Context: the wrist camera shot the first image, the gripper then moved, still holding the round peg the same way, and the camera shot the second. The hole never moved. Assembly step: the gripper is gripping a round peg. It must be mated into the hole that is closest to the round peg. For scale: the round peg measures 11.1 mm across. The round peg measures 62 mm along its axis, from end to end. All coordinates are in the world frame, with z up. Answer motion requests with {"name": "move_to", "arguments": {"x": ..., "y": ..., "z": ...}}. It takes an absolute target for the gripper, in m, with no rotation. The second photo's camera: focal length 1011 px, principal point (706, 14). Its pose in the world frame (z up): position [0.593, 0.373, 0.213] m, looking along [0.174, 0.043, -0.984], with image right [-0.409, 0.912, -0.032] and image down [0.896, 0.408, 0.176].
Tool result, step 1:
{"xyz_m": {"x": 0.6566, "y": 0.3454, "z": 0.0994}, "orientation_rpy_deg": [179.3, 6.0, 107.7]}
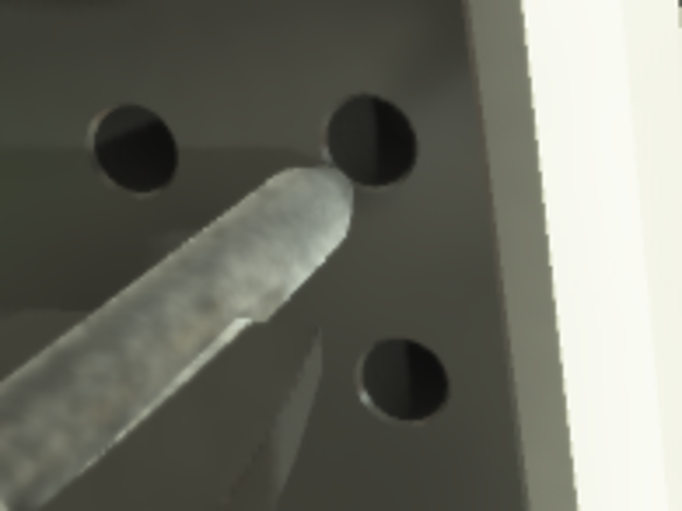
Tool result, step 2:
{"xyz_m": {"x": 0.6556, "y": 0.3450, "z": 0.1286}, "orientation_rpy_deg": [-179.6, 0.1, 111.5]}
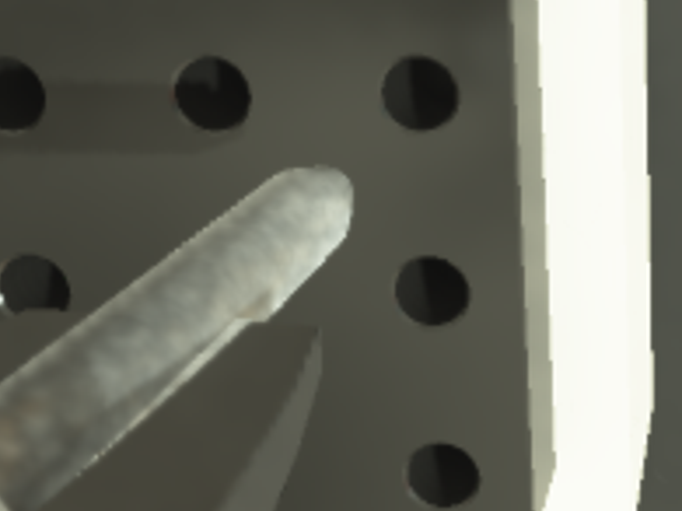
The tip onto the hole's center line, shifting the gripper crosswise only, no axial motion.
{"name": "move_to", "arguments": {"x": 0.6507, "y": 0.3451, "z": 0.1286}}
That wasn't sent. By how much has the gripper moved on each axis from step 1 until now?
{"x": -0.0010, "y": -0.0004, "z": 0.0292}
